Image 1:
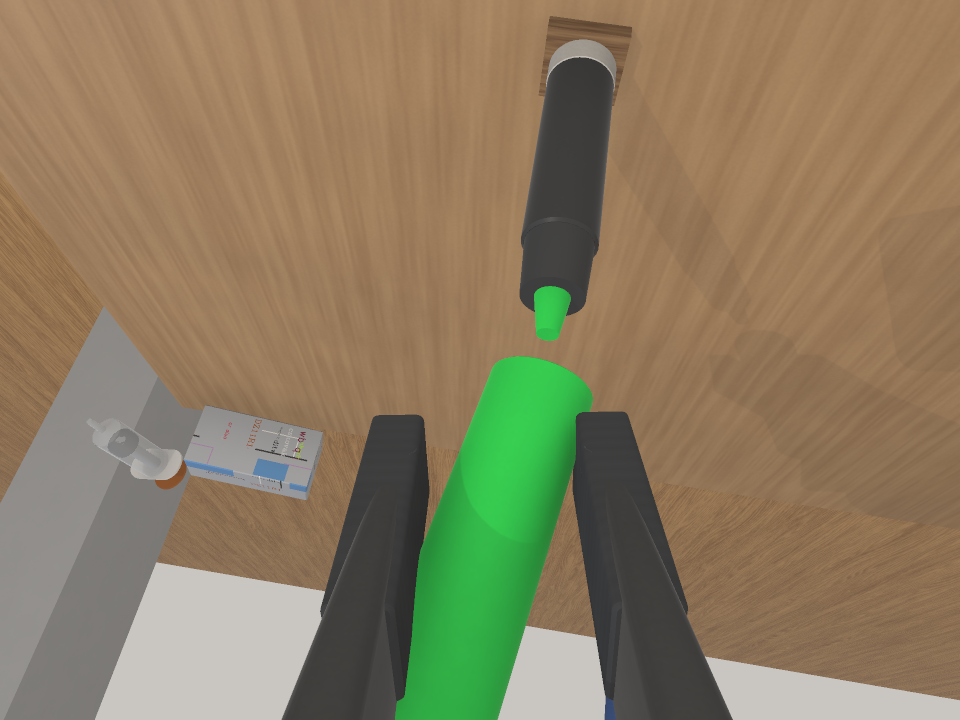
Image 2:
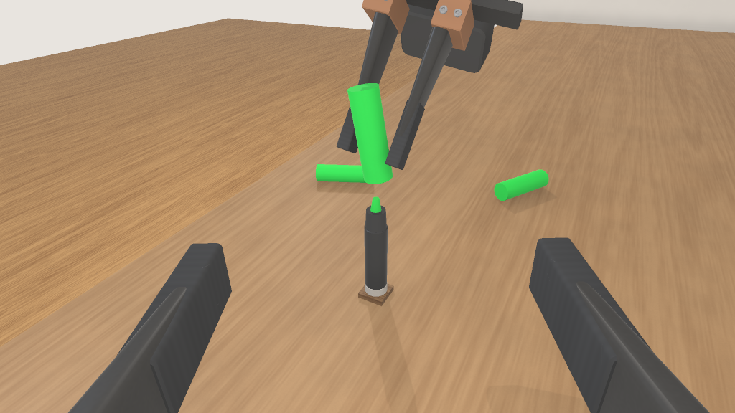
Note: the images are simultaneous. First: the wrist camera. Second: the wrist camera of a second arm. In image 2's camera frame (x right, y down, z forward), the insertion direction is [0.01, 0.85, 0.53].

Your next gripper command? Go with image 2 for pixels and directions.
Swing the held piece's rear end 9 degrees right and 5 degrees toward the camera, pivoting on its leading end. Move the held piece 2 mm left and 3 mm toward the camera. Then slide it straight on.
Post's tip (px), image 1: [547, 334]
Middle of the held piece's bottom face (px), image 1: [541, 386]
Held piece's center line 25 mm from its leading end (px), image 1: [494, 521]
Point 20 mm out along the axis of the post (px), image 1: [534, 432]
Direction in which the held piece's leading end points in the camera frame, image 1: [0.33, -0.81, 0.48]
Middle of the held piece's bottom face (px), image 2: [378, 178]
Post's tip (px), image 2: [375, 198]
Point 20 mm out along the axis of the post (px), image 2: [375, 169]
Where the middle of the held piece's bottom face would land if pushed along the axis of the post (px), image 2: [378, 196]
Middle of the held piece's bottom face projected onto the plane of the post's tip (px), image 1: [549, 324]
